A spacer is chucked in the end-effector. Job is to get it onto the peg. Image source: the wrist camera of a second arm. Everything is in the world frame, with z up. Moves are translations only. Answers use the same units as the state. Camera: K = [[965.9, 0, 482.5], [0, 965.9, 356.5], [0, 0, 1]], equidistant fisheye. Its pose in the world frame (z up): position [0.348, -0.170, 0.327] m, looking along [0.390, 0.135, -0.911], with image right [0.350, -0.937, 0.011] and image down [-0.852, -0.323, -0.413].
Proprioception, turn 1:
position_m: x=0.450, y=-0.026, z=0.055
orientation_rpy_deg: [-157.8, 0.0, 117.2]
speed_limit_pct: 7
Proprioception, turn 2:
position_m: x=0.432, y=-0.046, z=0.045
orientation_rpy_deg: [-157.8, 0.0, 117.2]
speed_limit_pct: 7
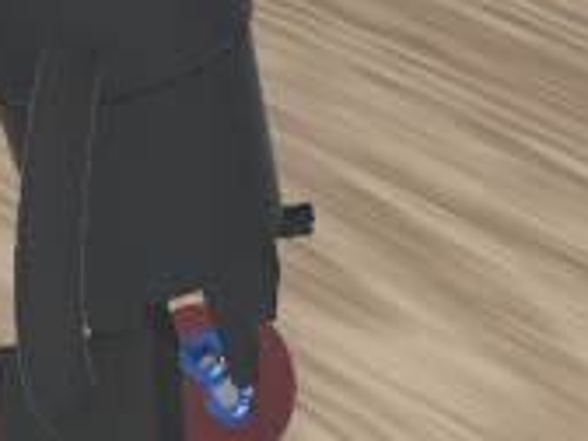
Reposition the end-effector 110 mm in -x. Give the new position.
x=0.322, y=-0.046, z=0.045

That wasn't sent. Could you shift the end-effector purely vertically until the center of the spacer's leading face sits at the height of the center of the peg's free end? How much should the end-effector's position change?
x=0.000, y=0.000, z=0.000
